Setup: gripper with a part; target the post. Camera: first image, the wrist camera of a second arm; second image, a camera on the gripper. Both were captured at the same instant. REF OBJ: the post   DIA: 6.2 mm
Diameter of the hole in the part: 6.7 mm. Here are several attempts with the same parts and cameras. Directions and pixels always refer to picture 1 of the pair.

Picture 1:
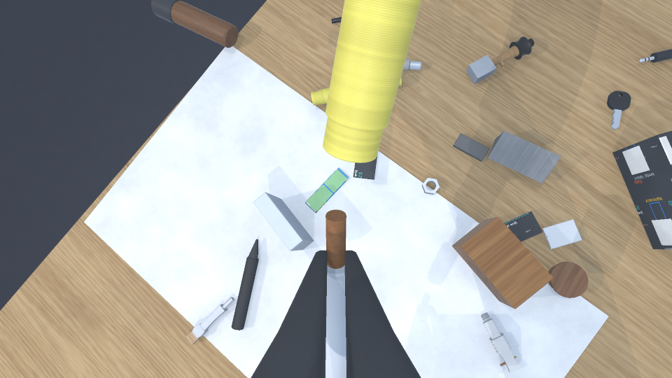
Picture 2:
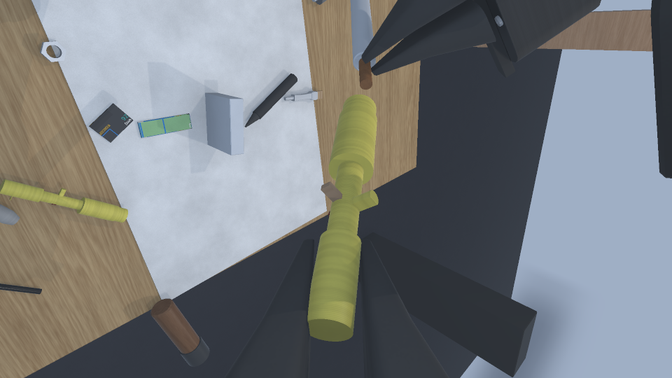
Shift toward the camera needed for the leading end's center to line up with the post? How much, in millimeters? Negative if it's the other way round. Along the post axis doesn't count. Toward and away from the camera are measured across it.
+2.3
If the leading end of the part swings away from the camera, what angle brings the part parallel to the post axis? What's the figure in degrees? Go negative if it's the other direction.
+1
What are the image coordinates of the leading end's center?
[349, 150]
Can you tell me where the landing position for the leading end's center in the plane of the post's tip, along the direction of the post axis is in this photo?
[348, 211]

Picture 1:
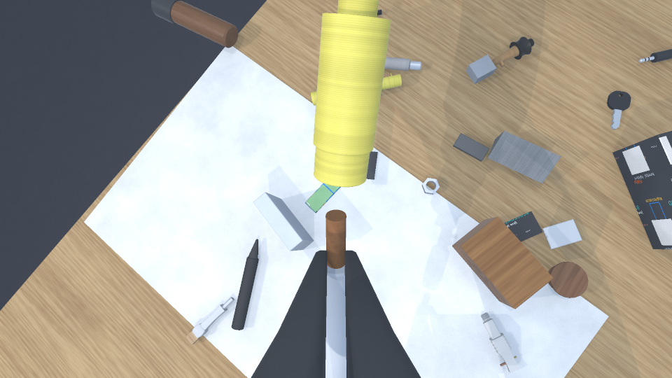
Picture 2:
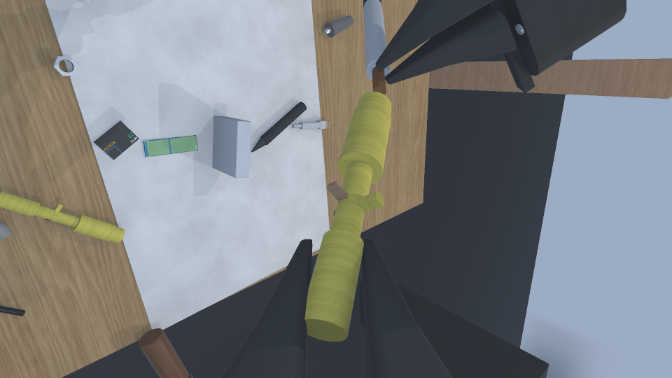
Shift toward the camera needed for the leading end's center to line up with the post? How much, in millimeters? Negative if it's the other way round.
+2.7
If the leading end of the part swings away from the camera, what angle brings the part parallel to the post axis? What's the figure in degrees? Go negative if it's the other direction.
+8
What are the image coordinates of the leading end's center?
[339, 177]
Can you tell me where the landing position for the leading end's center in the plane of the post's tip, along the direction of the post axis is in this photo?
[339, 210]

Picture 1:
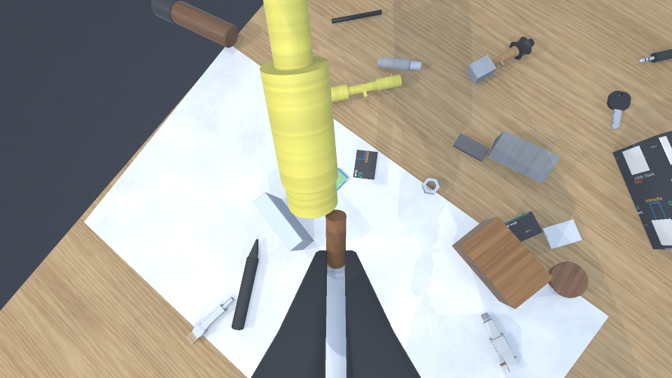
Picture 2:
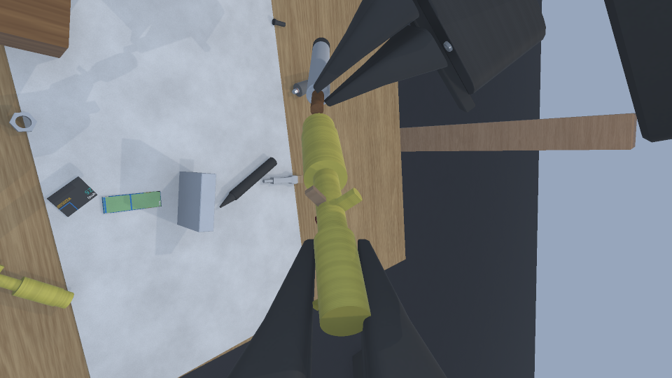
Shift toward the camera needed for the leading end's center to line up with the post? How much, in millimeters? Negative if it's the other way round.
+4.8
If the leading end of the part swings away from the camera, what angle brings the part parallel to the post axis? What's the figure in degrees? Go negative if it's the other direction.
-3
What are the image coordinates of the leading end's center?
[313, 203]
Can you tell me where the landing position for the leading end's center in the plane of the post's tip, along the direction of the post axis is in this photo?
[313, 206]

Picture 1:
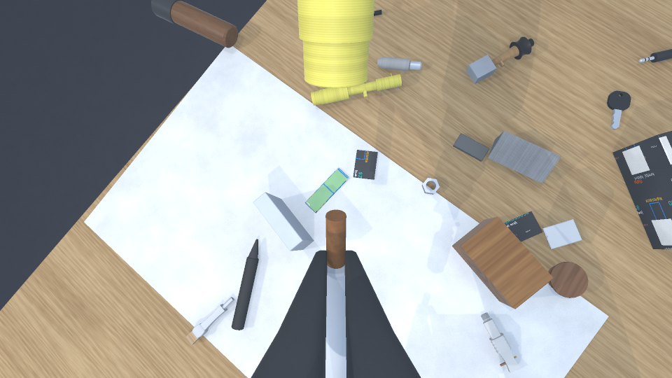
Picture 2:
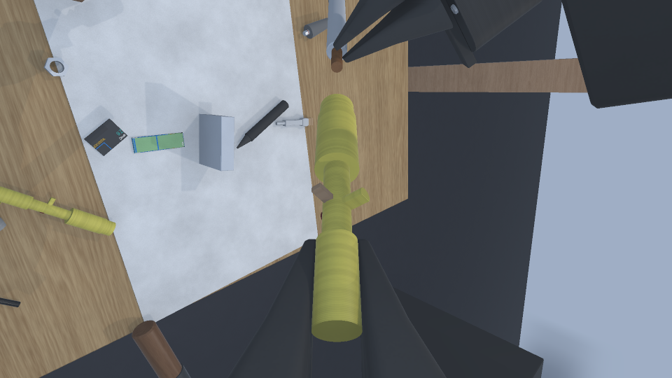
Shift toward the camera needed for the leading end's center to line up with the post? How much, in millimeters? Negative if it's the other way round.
0.0
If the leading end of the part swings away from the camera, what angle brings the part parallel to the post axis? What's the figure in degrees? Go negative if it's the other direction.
0
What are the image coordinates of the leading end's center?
[335, 79]
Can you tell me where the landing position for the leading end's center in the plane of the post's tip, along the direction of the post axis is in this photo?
[335, 215]

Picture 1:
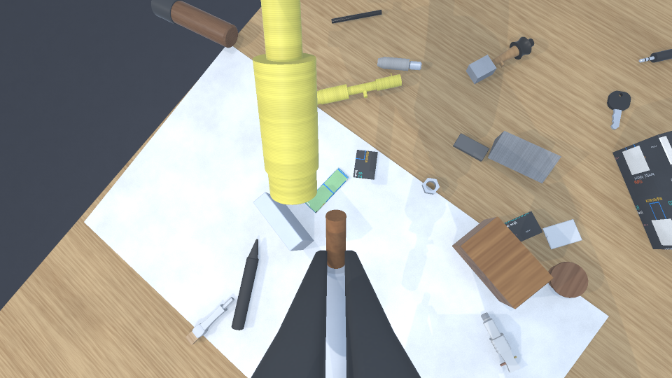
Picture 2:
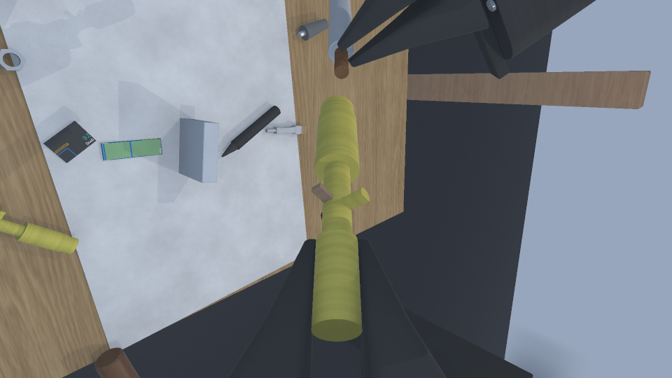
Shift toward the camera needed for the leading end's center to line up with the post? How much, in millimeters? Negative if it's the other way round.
+12.7
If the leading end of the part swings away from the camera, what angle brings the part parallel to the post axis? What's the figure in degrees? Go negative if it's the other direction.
0
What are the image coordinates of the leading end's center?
[293, 192]
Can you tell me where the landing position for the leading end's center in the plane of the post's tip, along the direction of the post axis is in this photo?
[294, 194]
